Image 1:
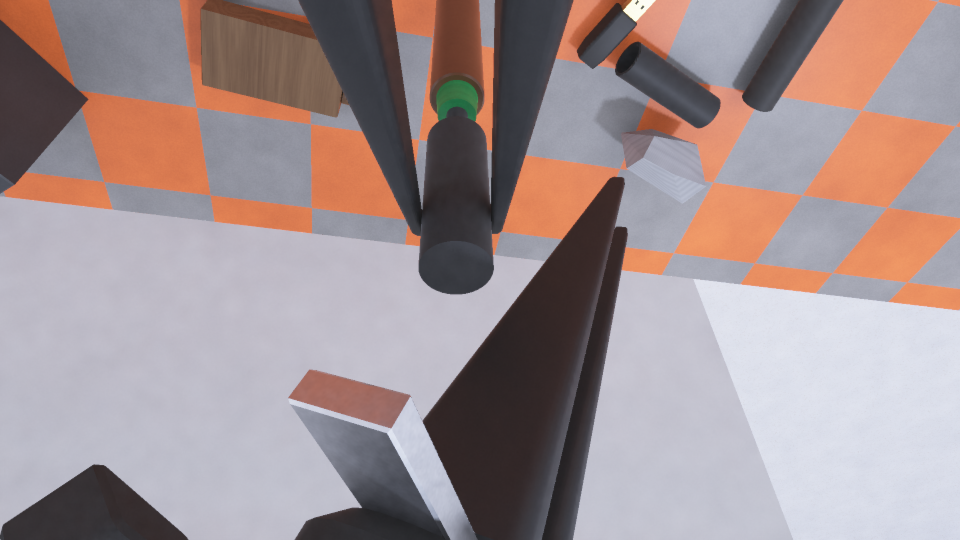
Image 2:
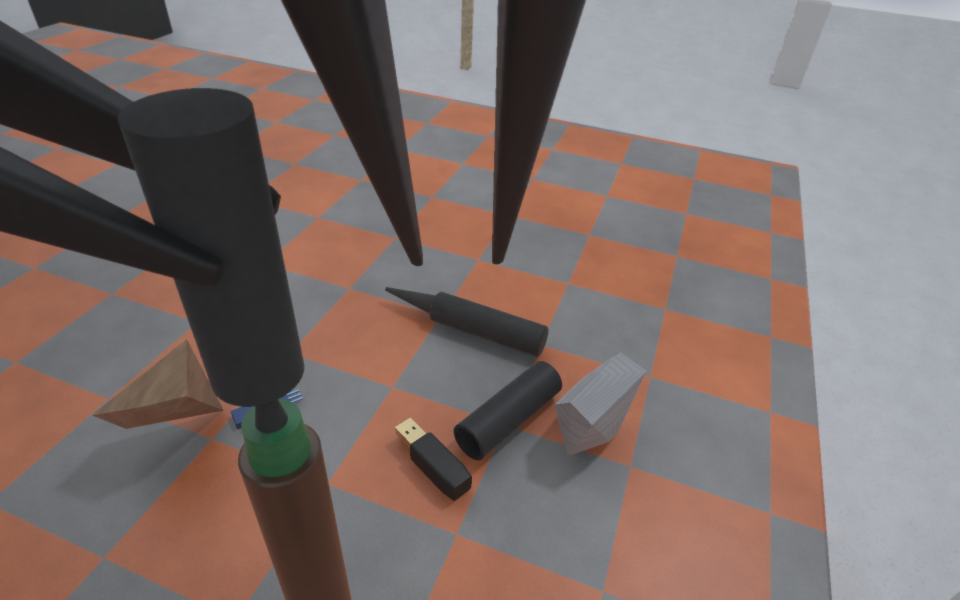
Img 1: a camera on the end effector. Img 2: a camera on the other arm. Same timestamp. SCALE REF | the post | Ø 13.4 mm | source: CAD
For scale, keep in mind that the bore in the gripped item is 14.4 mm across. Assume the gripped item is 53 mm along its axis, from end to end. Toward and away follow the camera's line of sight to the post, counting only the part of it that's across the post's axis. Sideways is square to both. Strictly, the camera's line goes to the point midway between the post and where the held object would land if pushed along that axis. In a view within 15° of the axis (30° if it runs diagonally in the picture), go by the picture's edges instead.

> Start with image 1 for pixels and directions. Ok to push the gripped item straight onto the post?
Yes. It's lined up and straight, so guide it straight on.
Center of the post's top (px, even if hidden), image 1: (456, 128)
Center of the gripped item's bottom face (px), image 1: (456, 142)
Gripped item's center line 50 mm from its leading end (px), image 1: (456, 260)
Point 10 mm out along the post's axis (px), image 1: (456, 147)
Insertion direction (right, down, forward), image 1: [-0.02, -0.70, 0.71]
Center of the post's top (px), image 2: (265, 398)
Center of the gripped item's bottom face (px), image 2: (258, 373)
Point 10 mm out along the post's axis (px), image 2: (256, 363)
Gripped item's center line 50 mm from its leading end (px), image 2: (192, 129)
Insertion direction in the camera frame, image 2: [-0.05, 0.77, 0.64]
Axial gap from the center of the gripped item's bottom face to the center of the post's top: 7 mm
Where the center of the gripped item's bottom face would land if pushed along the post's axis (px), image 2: (265, 398)
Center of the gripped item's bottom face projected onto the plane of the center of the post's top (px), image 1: (456, 128)
